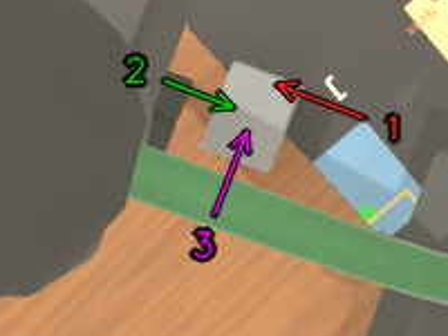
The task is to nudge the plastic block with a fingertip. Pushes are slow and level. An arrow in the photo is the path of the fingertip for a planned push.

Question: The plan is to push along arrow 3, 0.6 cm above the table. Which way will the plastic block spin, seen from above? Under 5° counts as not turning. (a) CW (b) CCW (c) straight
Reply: c

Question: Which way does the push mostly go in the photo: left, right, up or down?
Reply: up

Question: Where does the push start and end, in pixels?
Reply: From (214, 215) to (246, 132)
